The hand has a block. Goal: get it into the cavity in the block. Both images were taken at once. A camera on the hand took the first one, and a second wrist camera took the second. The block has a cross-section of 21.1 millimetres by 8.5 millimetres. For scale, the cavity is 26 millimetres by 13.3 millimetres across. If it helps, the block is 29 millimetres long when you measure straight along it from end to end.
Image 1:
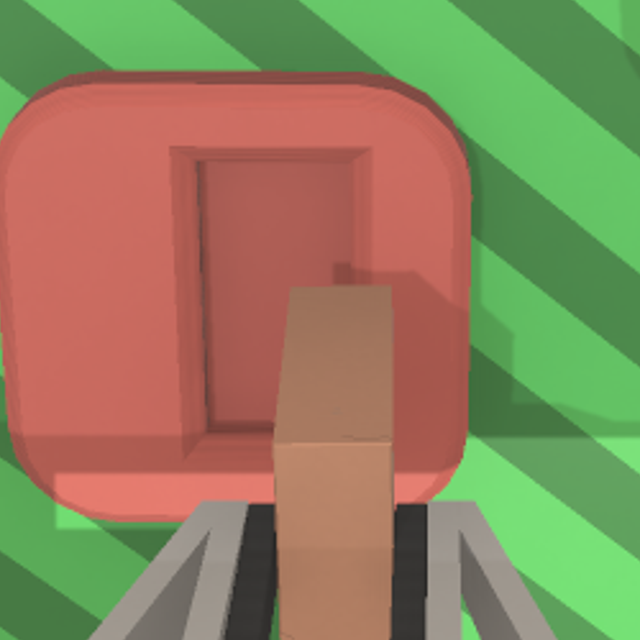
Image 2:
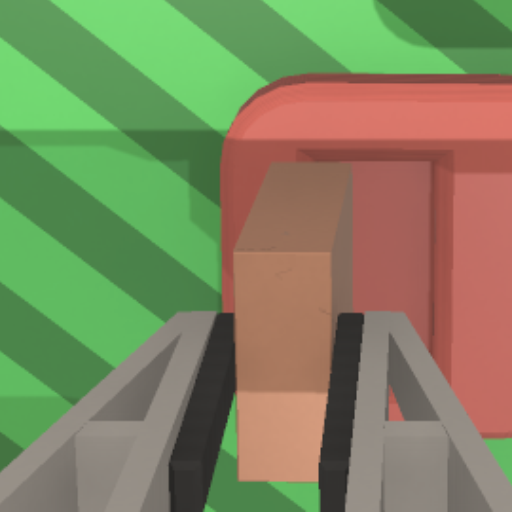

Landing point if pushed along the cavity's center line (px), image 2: (317, 234)
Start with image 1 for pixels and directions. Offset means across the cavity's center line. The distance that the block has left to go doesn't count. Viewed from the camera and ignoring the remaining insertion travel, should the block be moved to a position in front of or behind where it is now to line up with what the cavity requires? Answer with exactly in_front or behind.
in_front
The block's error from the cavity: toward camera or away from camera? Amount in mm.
Away from camera, 4 mm.
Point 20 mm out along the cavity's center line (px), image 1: (255, 405)
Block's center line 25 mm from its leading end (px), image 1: (336, 548)
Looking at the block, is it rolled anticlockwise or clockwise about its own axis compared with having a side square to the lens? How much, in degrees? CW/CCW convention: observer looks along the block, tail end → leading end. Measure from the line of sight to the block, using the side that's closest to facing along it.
Anticlockwise, 3°
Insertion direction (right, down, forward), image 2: [0.00, -0.20, 0.98]
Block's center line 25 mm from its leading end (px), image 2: (287, 352)
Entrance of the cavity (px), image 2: (374, 278)
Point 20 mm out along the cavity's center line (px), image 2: (369, 355)
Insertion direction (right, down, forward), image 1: [0.00, -0.37, 0.93]
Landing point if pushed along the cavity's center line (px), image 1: (347, 364)
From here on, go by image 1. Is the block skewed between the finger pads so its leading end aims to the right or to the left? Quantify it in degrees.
Left, 1°
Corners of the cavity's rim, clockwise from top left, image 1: (193, 168), (348, 170), (351, 443), (204, 442)
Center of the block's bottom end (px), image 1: (343, 399)
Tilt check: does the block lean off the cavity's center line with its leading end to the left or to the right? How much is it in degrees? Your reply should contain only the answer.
Left, 1°
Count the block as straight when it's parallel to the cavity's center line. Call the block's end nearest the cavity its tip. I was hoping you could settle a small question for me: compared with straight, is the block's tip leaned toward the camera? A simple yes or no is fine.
Yes
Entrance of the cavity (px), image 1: (274, 310)
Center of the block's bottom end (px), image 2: (312, 258)
